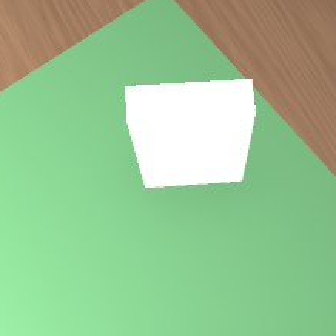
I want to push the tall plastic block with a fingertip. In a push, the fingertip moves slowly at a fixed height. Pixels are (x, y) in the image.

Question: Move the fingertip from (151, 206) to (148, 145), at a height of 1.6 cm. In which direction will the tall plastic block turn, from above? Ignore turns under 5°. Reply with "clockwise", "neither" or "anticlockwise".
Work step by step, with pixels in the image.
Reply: In the image, it goes mostly up.
The center of mass is at (191, 140). Projected to the push's height, it's at (192, 162).
The push's line passes left of the center of mass.
Pushing up, left of the center of mass, turns it clockwise.
Answer: clockwise
